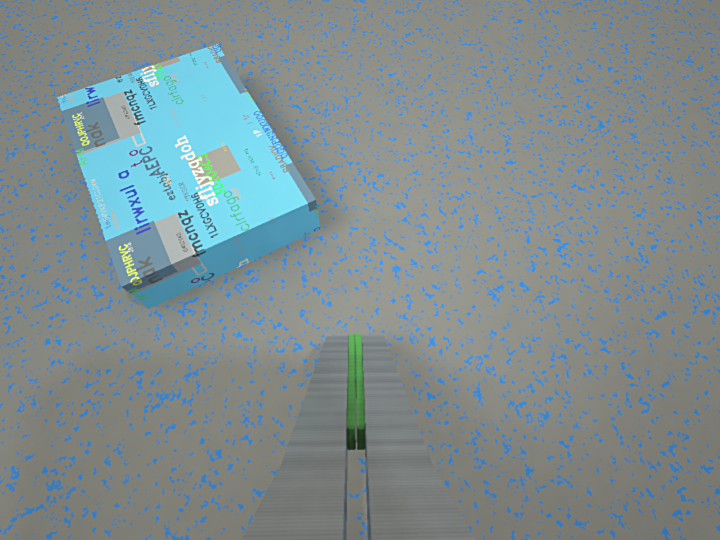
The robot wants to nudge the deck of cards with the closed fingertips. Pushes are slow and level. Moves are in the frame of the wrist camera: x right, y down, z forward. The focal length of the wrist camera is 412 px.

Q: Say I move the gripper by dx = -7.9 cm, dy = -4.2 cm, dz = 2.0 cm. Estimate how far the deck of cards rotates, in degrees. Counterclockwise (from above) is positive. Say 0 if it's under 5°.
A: -35
